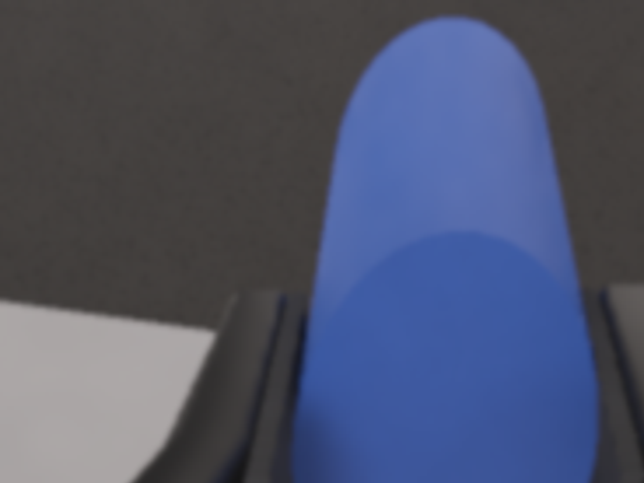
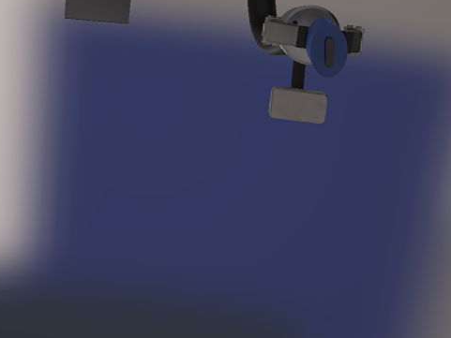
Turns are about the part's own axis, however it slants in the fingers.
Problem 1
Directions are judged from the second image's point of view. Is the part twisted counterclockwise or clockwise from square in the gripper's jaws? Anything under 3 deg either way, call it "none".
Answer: counterclockwise

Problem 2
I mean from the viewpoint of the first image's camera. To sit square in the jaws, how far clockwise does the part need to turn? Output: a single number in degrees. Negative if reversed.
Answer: -9
